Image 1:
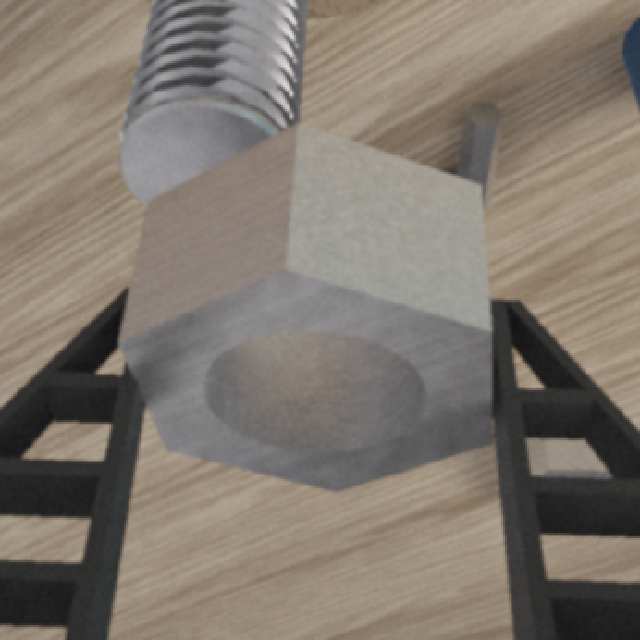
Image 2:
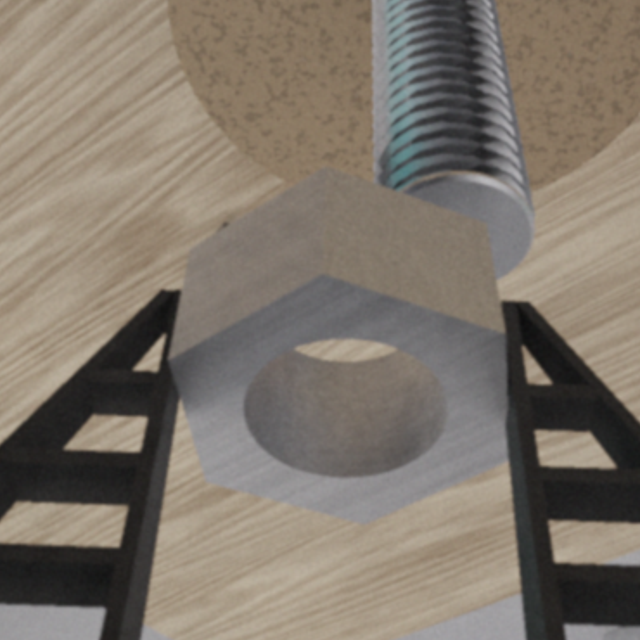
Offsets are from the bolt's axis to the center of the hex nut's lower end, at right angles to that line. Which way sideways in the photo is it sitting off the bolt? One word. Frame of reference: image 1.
right

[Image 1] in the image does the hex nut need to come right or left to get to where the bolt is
left

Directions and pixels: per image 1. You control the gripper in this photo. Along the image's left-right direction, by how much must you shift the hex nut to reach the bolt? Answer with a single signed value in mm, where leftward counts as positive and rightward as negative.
+13.1 mm

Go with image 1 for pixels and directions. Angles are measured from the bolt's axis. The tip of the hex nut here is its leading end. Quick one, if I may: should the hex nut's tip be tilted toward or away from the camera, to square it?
Away

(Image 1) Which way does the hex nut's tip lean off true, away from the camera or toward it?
Toward
